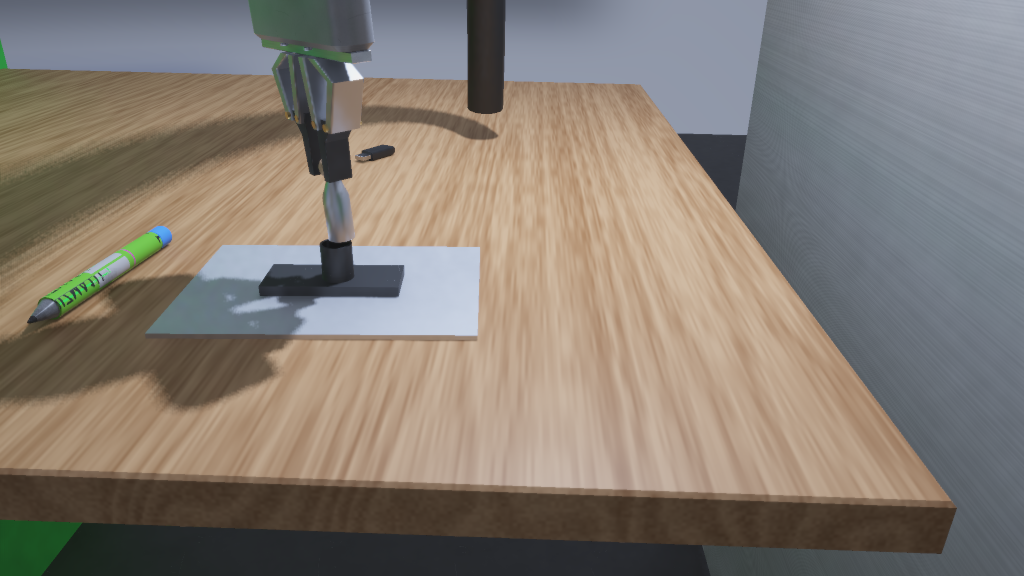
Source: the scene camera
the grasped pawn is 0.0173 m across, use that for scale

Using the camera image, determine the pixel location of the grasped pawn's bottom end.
[342, 238]
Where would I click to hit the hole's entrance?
[335, 243]
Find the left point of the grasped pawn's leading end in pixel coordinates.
[329, 239]
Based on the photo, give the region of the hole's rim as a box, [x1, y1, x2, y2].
[322, 238, 349, 248]
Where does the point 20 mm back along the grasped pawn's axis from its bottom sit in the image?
[337, 209]
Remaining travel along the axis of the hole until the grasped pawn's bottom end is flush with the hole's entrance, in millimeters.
2.8 mm
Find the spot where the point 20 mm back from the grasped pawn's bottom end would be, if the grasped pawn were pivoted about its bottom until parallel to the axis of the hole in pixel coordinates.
[339, 209]
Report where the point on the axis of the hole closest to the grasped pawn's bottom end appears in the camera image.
[335, 239]
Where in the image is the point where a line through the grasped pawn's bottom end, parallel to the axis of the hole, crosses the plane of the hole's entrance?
[342, 242]
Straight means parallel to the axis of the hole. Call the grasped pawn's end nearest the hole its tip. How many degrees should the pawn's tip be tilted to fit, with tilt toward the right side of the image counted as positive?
-4°
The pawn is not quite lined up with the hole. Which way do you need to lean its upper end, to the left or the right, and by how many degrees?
To the right, 4°
